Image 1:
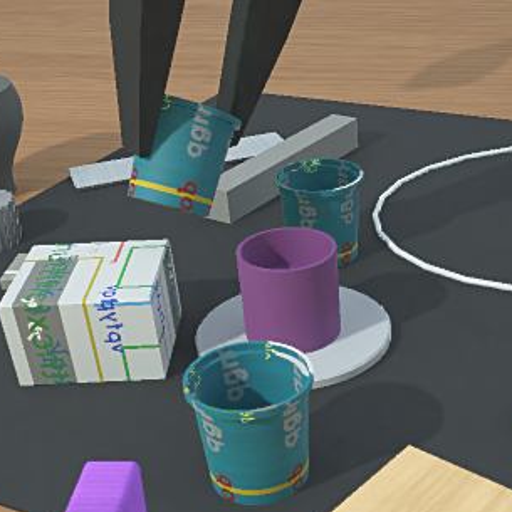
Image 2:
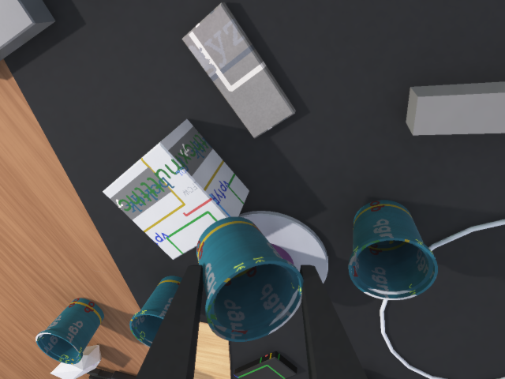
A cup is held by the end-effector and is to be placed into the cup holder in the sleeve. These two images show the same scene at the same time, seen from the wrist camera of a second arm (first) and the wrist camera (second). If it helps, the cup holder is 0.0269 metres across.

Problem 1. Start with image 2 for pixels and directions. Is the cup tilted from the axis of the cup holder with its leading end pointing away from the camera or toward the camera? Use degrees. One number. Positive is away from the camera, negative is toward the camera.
12
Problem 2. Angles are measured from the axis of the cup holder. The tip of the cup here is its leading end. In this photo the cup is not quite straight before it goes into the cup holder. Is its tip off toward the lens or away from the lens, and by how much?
Away from the lens, 12°
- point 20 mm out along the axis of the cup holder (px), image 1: (280, 183)
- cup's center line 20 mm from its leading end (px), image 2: (246, 281)
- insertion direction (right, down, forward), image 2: [0.21, -0.50, 0.84]
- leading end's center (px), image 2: (229, 245)
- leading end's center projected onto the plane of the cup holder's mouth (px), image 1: (171, 226)
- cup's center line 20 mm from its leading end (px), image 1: (183, 141)
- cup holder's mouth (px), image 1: (286, 248)
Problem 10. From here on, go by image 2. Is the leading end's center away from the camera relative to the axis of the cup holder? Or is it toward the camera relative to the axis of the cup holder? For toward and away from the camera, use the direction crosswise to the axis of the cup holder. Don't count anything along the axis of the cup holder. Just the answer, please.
toward
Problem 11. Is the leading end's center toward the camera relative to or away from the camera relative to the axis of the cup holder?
toward
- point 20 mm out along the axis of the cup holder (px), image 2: (244, 347)
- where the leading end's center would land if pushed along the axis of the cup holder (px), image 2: (233, 234)
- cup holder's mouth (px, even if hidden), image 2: (254, 307)
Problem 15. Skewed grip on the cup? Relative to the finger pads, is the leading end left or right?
left
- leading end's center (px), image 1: (168, 206)
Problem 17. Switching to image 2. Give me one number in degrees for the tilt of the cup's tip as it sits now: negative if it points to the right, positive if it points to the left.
+30°
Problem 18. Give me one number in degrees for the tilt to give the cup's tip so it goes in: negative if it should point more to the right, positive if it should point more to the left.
-30°
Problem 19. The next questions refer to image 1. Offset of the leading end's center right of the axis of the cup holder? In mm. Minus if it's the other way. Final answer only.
-33
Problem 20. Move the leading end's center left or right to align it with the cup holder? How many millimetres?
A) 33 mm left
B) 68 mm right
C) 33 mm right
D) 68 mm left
C
